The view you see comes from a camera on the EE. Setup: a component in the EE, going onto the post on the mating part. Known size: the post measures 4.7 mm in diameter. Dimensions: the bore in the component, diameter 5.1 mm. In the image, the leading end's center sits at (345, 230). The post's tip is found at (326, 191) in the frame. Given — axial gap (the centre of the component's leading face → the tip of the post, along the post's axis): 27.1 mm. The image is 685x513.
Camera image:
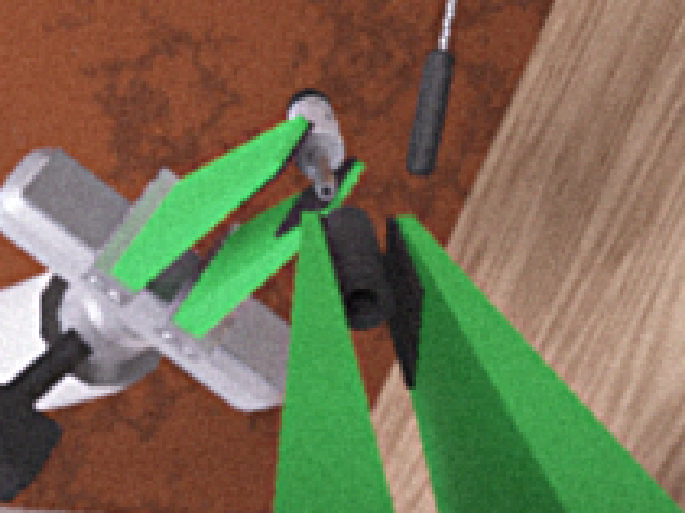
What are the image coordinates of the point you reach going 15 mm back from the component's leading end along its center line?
(354, 267)
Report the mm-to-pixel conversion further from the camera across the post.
4.4
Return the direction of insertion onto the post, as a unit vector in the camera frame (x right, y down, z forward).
[0.01, -0.33, 0.94]
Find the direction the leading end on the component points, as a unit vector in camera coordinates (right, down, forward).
[0.01, -0.37, 0.93]
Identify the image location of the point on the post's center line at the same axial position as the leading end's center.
(337, 242)
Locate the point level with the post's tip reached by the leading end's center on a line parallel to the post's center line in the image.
(333, 180)
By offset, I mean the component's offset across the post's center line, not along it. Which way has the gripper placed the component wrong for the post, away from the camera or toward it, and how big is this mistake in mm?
Toward the camera, 2.0 mm.
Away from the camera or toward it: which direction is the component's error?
Toward the camera.
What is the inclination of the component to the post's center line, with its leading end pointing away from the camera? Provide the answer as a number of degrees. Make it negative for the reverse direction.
-2.4
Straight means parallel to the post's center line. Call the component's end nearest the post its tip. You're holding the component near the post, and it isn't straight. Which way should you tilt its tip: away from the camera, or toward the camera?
away
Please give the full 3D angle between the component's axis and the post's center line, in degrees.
2.5
